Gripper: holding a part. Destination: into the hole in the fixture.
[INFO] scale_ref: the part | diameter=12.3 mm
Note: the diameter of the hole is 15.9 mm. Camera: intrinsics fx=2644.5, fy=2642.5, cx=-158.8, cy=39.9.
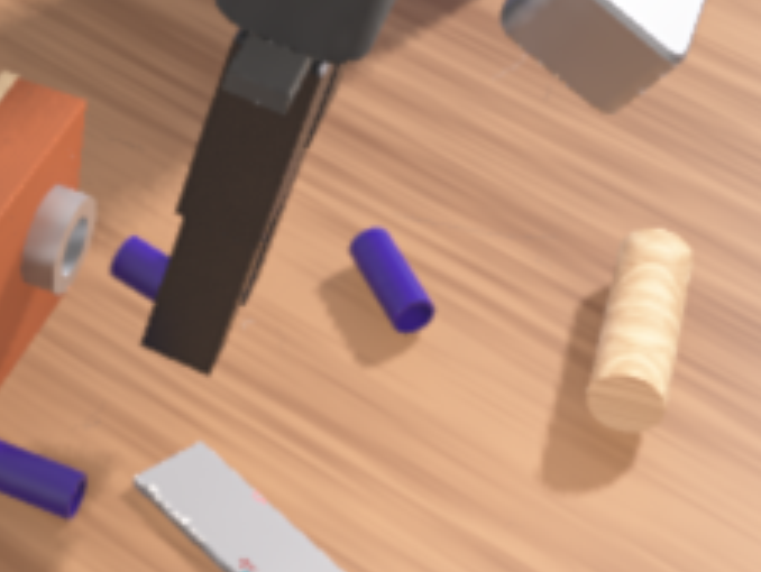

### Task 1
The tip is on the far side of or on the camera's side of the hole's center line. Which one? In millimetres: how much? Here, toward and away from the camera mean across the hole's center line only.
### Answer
Hard to tell from this view: probably between 4.0 mm to the camera's side and 10.0 mm to the far side. I'd look again from closer, or from another side.
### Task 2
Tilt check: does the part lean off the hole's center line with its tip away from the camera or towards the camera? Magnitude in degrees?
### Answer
Away, 8°
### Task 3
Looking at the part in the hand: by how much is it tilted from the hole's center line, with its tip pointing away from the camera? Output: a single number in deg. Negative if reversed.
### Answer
+8
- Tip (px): (124, 256)
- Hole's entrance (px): (74, 245)
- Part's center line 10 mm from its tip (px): (155, 276)
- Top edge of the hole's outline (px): (85, 216)
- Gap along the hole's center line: 12.6 mm
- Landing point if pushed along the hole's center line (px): (79, 240)
